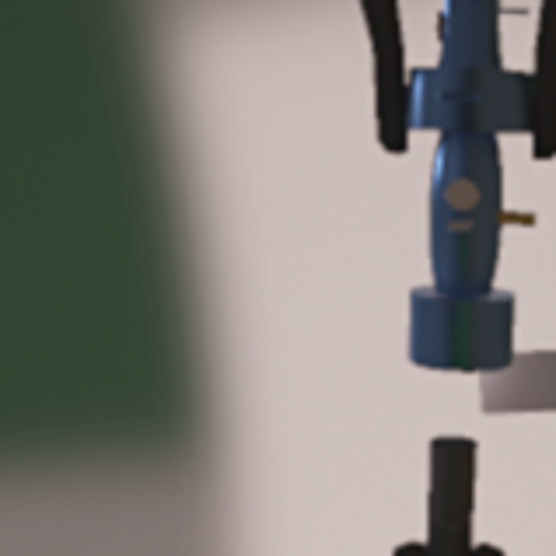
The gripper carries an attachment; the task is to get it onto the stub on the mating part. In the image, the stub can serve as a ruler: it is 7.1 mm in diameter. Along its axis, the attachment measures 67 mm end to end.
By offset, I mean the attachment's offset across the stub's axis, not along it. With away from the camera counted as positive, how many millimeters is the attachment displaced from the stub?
22 mm

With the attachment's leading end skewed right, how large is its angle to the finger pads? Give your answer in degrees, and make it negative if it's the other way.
0
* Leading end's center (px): [460, 361]
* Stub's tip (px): [453, 441]
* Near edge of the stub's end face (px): [453, 449]
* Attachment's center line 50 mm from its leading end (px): [471, 53]
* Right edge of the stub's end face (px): [478, 442]
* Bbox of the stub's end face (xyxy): [429, 434, 478, 449]
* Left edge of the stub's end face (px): [429, 440]
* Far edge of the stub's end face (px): [454, 434]
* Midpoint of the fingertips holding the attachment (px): [469, 153]
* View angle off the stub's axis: 73 degrees
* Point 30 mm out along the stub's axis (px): [462, 234]
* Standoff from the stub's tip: 7 mm
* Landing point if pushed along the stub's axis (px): [458, 402]
